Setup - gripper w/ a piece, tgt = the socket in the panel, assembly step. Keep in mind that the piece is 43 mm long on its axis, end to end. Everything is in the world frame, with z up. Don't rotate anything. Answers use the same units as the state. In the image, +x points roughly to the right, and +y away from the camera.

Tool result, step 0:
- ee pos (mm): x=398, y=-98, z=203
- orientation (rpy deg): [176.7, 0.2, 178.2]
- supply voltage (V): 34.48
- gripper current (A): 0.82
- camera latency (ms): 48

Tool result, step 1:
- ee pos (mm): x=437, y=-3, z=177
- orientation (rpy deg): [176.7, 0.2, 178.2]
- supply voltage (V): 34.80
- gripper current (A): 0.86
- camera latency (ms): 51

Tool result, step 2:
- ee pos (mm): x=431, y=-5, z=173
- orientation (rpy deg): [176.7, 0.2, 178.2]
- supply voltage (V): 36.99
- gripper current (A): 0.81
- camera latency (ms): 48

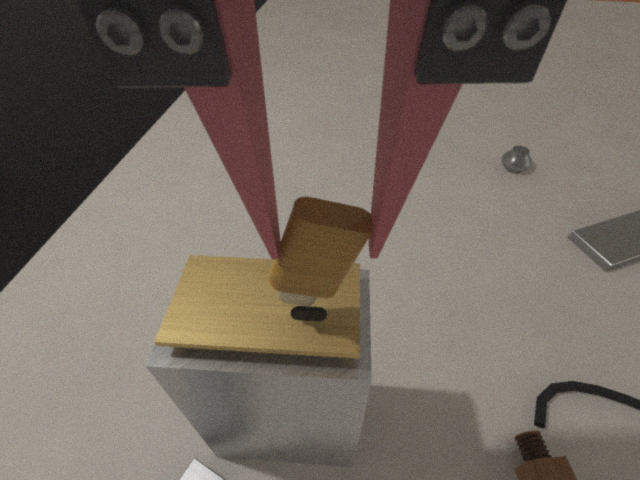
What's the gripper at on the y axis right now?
-5
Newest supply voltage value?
36.99 V
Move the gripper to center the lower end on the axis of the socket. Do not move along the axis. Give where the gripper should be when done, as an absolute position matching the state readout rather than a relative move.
x=435, y=-5, z=173
